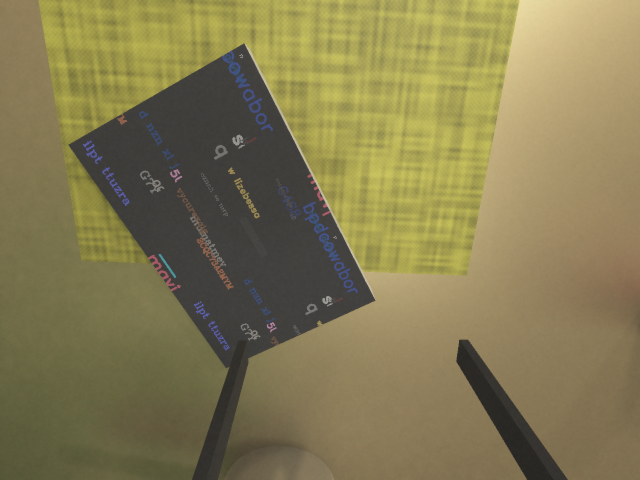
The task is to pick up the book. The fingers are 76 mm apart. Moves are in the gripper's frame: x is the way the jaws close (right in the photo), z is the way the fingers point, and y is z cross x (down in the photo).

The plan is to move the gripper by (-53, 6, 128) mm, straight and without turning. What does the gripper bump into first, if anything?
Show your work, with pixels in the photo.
Path of the gripper's tip: (353, 350) to (256, 248)
Height above the table: 157 mm to 29 mm
Nothing is in the way.
Answer: Nothing

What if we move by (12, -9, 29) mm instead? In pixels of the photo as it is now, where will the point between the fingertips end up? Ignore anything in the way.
(374, 292)

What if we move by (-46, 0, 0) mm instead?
(226, 351)
